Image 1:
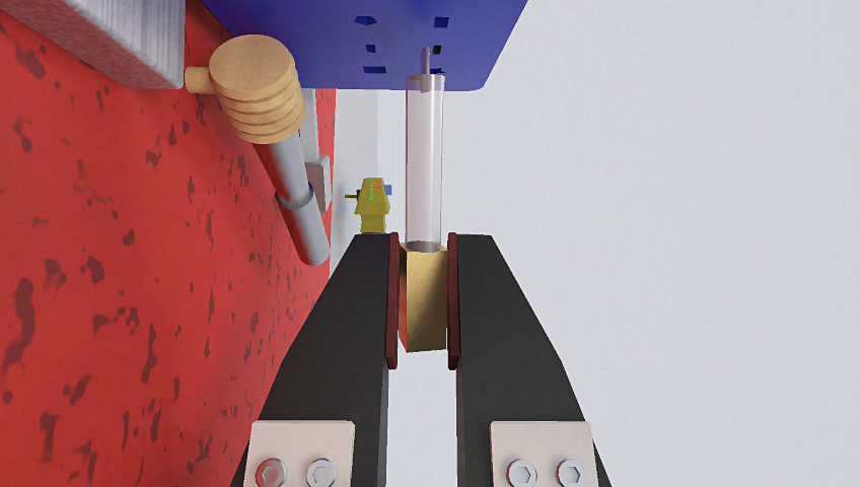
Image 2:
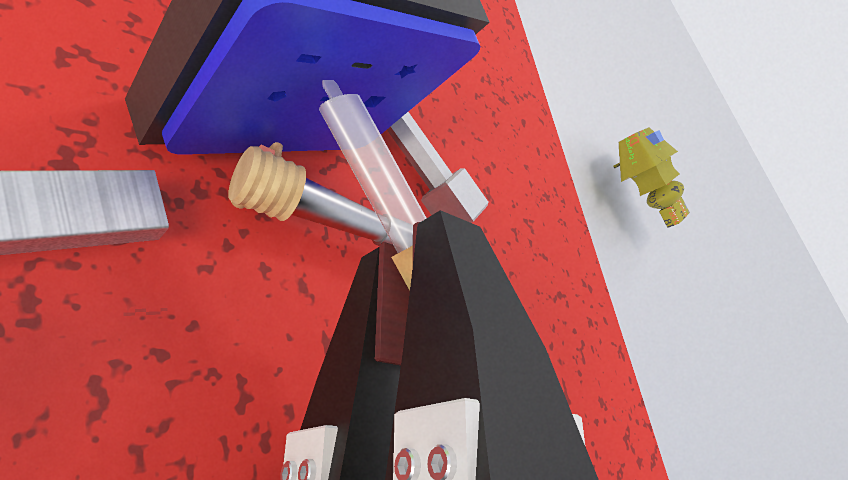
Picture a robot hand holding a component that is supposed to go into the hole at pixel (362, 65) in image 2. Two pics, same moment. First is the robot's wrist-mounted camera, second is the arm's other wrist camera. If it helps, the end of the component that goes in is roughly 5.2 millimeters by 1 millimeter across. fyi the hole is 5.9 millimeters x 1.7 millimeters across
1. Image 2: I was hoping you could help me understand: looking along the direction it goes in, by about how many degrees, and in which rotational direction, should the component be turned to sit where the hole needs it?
11° counterclockwise

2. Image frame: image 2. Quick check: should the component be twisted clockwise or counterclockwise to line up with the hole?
counterclockwise

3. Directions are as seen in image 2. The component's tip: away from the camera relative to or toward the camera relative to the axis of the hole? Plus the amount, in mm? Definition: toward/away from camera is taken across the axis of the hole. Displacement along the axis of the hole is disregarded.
4.8 mm toward

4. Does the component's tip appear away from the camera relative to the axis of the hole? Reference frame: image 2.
no

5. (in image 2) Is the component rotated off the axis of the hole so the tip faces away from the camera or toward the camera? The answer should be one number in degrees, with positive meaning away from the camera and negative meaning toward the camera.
-8

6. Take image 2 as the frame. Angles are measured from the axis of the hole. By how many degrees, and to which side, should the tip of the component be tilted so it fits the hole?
8° to the right

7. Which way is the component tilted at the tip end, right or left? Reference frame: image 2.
Left

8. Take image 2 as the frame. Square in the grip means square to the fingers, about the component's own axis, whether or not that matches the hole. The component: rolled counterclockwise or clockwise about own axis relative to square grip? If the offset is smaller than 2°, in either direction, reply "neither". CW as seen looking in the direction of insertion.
clockwise

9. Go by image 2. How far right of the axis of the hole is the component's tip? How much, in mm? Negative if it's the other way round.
-8.8

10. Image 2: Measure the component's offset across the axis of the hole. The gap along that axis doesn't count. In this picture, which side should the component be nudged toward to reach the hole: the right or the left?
It should be nudged toward the right.

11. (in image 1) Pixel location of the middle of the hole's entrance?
x=436, y=50

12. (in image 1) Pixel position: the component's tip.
x=425, y=48

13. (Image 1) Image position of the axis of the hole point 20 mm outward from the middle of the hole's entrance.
x=436, y=137

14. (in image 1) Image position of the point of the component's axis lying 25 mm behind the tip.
x=423, y=167

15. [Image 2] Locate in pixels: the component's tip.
x=327, y=80

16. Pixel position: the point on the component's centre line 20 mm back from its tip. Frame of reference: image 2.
x=369, y=156

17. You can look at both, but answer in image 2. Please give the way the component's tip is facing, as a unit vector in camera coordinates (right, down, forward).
[-0.48, -0.88, 0.00]

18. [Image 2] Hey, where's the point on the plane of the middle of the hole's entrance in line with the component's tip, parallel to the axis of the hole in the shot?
x=323, y=69

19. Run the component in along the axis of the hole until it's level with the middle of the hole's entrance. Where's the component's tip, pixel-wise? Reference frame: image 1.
x=425, y=33

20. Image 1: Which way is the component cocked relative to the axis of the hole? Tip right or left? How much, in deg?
0°

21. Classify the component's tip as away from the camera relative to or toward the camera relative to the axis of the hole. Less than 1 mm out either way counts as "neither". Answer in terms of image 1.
toward

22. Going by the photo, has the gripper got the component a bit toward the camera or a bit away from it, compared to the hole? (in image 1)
A bit toward the camera, 9.7 mm.

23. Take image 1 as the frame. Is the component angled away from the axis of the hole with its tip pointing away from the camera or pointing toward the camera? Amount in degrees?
11° toward
